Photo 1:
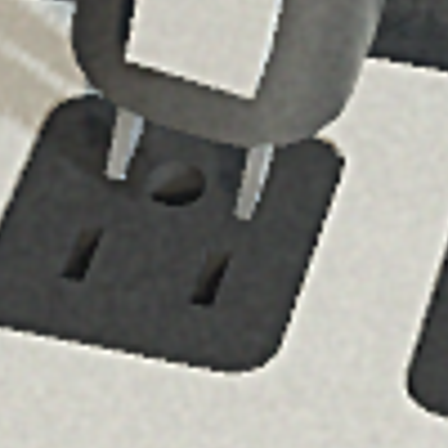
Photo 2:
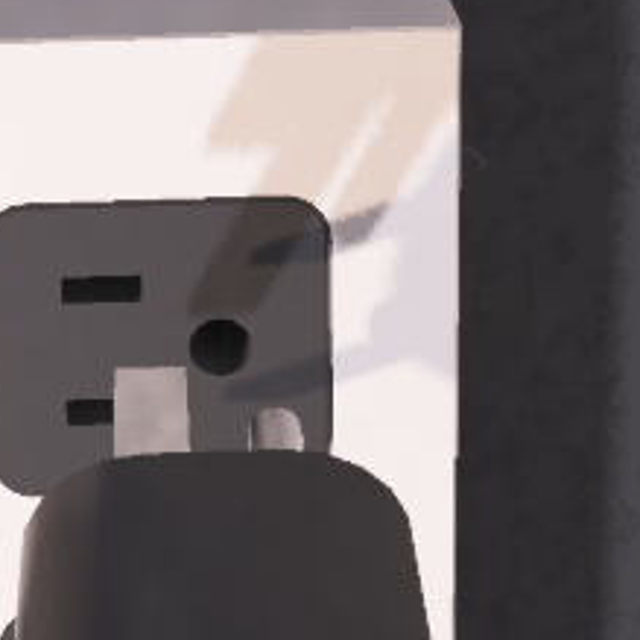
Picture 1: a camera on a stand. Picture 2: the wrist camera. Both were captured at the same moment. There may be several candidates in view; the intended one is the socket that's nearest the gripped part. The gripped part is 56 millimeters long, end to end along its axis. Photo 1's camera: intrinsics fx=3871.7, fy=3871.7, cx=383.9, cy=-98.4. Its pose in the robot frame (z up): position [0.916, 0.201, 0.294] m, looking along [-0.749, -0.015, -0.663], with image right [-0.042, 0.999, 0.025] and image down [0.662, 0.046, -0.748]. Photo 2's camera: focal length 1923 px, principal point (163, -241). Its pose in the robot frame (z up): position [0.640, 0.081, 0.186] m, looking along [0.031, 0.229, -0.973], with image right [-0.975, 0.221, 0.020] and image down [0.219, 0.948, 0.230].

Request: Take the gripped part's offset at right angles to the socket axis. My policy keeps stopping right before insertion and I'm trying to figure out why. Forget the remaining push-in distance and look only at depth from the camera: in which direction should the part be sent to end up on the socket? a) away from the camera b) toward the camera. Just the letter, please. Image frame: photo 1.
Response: b
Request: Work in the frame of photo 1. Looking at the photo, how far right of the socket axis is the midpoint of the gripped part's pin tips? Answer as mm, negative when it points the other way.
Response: 4.1
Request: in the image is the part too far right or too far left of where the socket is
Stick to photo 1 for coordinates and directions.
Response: too far right
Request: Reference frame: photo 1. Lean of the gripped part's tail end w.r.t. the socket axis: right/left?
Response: right
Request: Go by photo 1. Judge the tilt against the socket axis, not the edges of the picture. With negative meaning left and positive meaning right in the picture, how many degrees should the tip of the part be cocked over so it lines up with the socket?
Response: 9°
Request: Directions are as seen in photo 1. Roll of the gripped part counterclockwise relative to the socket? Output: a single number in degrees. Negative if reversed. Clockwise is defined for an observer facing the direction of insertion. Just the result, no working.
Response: 0
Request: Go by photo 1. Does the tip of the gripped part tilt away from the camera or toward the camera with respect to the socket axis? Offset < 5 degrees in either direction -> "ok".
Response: ok
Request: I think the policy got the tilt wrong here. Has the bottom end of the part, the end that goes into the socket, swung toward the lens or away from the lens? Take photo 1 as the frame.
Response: away
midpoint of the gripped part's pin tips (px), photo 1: (201, 139)
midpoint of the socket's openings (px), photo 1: (159, 226)
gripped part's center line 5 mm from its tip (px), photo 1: (208, 104)
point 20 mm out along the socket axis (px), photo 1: (156, 77)
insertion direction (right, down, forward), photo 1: [-0.02, 0.75, 0.66]
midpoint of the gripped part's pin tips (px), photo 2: (208, 426)
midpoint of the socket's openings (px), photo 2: (158, 349)
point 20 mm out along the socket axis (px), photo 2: (162, 475)
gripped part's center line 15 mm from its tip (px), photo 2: (216, 553)
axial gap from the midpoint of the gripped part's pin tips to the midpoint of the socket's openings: 8.3 mm
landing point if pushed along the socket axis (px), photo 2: (205, 376)
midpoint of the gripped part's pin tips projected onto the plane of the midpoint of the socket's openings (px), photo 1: (201, 200)
